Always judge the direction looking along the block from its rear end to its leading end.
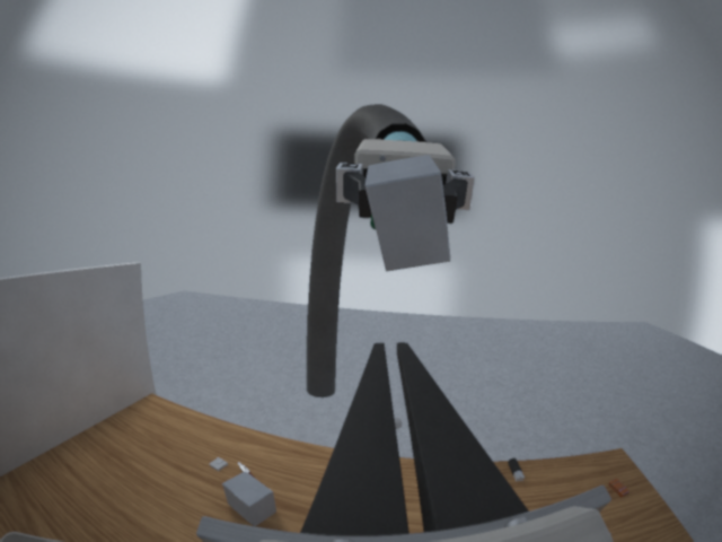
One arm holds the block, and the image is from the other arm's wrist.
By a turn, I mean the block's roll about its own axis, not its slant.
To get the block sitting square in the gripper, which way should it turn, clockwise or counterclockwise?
counterclockwise

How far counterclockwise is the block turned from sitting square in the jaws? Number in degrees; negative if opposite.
-14
